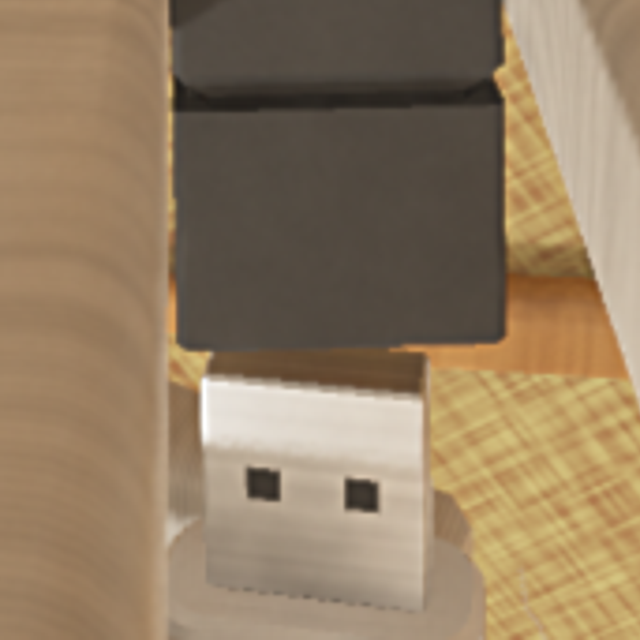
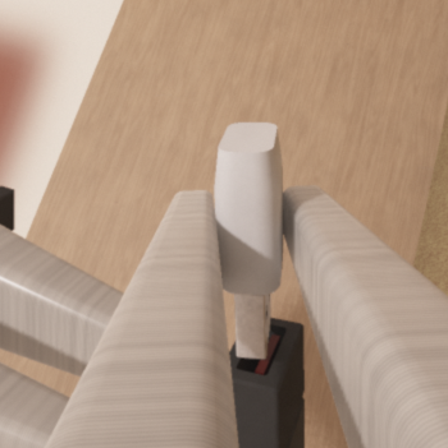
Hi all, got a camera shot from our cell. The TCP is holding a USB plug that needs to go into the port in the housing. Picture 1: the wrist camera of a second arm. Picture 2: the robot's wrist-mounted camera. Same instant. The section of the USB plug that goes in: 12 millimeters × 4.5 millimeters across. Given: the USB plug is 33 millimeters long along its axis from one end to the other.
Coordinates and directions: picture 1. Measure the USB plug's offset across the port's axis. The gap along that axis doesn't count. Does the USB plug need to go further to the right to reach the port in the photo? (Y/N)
Y
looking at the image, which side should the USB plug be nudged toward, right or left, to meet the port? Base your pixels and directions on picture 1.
right
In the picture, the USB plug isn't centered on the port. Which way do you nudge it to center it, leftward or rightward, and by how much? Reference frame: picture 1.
Rightward, 1.0 mm
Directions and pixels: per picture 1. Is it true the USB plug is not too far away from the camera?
Yes
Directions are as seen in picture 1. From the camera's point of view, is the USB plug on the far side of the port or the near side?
The near side
